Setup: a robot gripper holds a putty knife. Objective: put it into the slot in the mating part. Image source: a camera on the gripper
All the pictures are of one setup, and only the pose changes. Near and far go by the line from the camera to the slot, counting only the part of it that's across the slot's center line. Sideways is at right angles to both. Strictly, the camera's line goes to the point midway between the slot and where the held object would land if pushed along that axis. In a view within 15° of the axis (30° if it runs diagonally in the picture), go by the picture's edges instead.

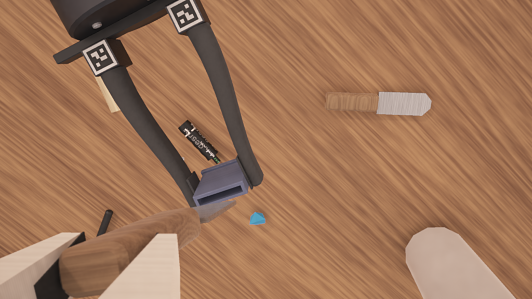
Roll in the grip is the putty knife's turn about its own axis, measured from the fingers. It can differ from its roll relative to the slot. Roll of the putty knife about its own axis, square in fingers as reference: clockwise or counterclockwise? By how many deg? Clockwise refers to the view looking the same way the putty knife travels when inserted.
Counterclockwise, 11°
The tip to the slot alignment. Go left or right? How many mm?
Left, 0.1 mm
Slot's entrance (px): (220, 195)
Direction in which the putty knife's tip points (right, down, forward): [0.14, 0.01, 0.99]

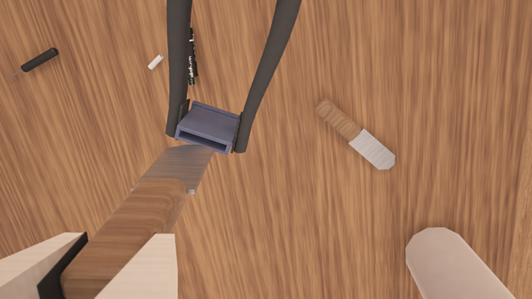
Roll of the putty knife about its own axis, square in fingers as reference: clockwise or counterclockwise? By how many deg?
0°
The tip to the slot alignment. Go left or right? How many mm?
Right, 3.3 mm
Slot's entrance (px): (202, 140)
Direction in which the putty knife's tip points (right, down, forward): [0.01, -0.32, 0.95]
